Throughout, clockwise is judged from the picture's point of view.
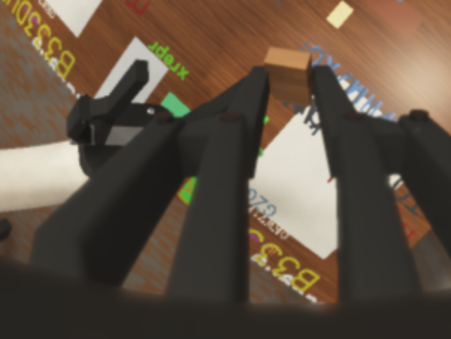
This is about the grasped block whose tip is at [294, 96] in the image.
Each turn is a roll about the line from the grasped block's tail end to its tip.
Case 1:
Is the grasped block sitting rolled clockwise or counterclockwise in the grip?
Clockwise
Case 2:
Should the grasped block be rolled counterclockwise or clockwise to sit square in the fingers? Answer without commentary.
Counterclockwise
